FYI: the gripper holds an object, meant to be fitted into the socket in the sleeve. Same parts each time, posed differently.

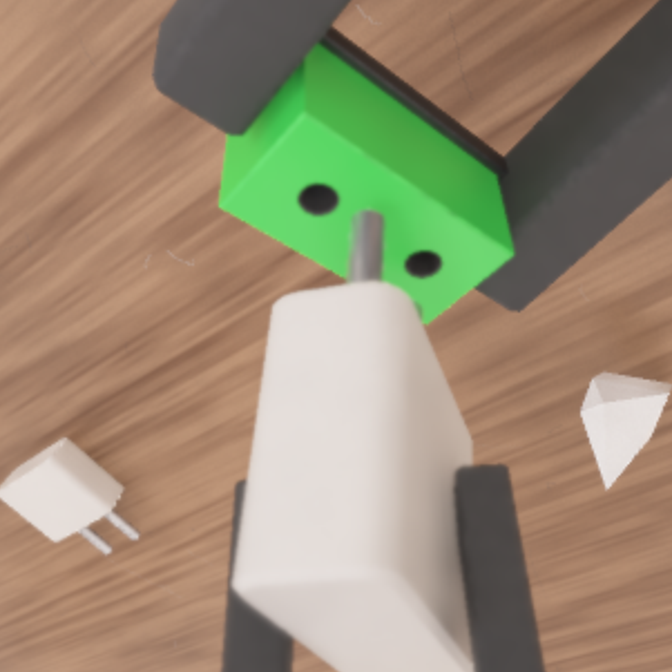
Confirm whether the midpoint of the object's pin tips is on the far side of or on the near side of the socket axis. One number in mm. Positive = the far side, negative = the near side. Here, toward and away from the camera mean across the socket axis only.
+0.5
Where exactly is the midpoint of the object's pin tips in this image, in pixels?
[389, 265]
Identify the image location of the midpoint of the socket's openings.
[373, 233]
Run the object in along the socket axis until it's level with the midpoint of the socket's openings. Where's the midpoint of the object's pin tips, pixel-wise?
[386, 235]
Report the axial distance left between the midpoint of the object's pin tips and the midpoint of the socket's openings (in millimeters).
6.1

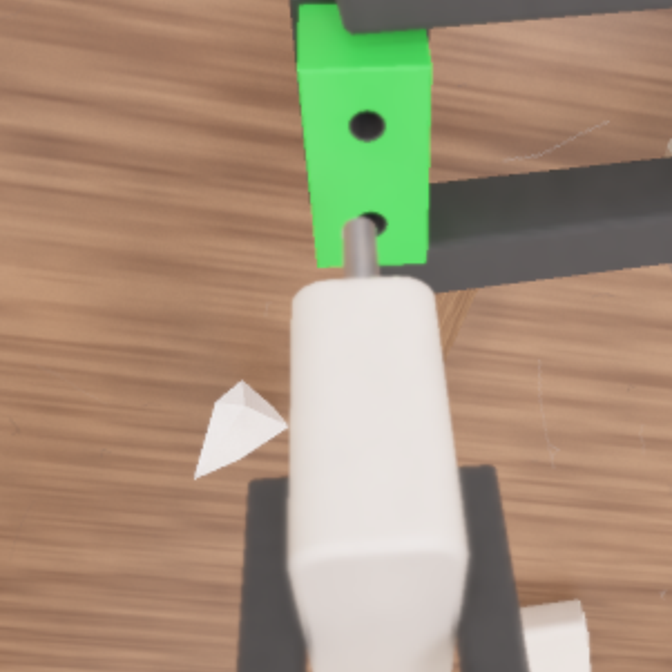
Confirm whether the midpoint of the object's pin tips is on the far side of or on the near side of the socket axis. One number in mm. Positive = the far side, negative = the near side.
-0.9
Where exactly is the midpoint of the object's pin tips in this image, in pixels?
[361, 278]
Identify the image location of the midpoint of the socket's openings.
[369, 178]
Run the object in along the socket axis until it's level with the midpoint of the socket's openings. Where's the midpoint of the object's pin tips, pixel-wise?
[355, 174]
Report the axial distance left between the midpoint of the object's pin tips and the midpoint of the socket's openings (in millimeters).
23.4

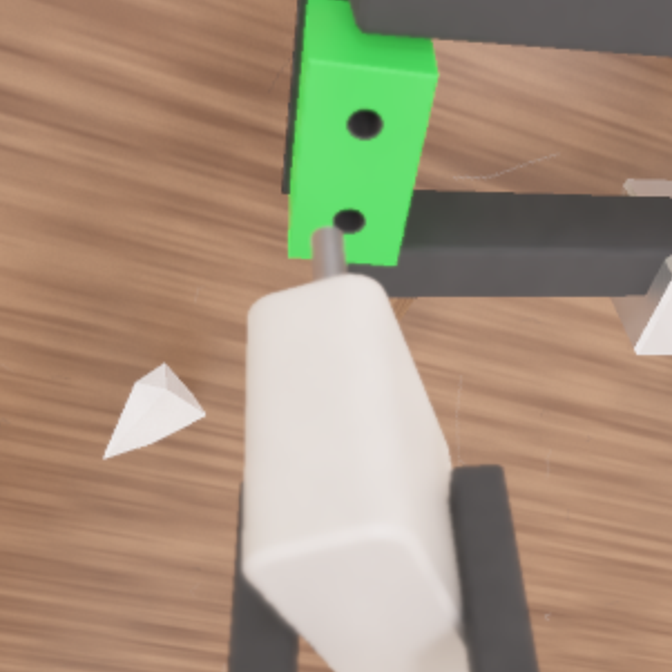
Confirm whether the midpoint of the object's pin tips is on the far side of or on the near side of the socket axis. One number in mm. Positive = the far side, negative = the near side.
-0.3
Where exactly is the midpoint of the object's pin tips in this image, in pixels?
[349, 285]
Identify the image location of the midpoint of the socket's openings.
[356, 175]
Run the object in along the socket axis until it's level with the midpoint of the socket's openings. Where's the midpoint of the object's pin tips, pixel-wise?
[344, 174]
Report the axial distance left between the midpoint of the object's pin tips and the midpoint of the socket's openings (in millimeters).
25.1

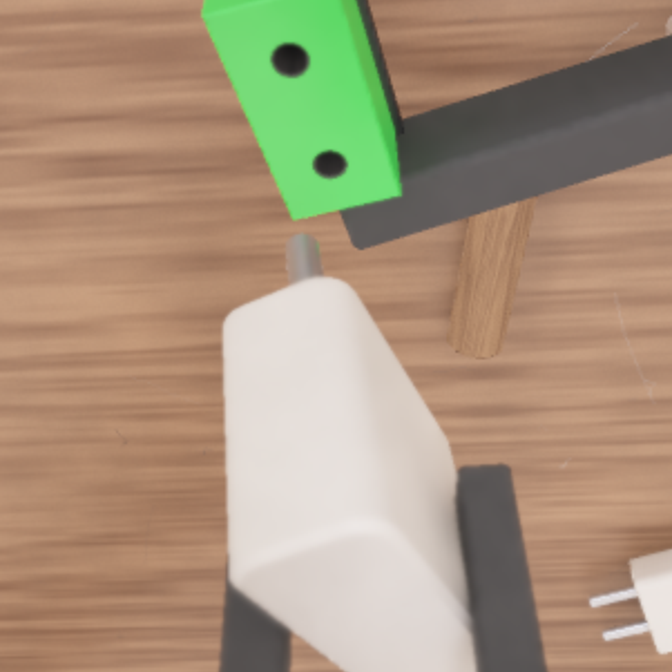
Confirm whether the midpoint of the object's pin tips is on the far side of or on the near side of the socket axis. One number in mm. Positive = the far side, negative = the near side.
+10.1
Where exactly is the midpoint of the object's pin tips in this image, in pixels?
[331, 290]
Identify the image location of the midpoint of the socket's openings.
[311, 115]
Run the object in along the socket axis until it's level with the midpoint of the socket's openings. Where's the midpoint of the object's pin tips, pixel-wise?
[329, 170]
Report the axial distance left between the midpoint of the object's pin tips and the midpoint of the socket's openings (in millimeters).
27.5

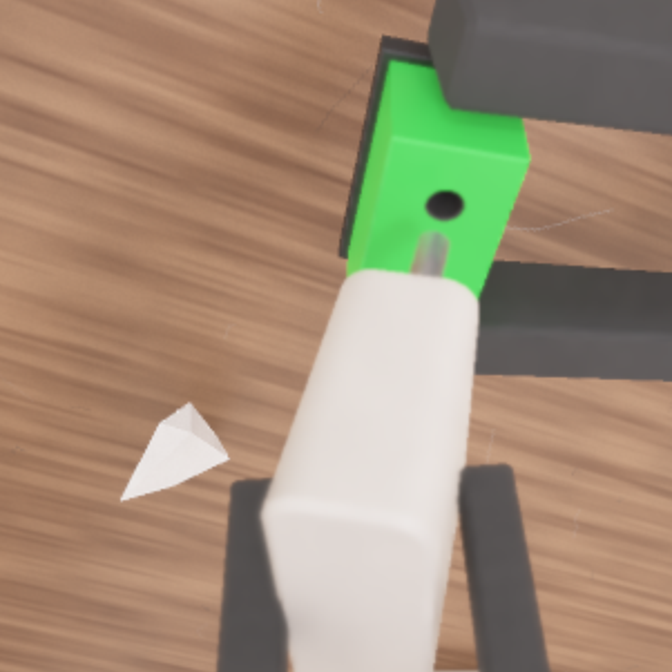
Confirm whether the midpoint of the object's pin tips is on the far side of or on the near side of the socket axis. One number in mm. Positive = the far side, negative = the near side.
-0.1
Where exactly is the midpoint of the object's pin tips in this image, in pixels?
[432, 294]
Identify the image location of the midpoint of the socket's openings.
[429, 256]
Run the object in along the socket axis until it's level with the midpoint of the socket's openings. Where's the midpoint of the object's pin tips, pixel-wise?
[430, 255]
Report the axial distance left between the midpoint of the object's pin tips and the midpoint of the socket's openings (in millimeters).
8.2
